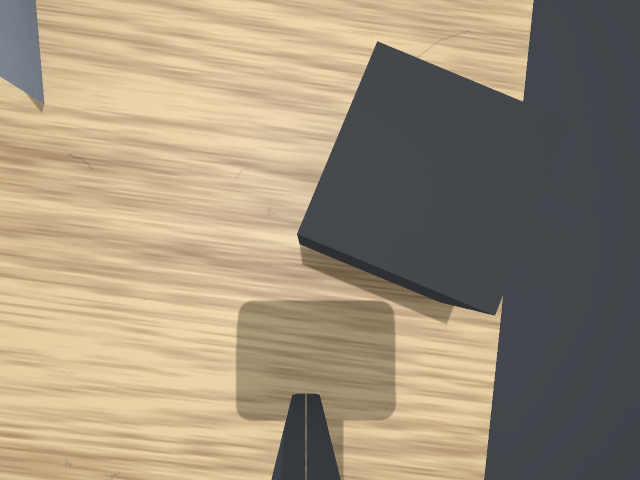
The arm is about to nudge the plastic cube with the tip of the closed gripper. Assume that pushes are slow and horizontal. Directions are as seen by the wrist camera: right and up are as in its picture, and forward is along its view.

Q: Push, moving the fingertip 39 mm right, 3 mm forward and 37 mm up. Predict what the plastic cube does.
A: It slides, and turns counterclockwise by about 25° (seen from above).

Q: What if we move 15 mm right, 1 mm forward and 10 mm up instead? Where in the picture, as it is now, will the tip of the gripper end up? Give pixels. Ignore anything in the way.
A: (363, 363)

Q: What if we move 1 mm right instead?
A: (309, 401)
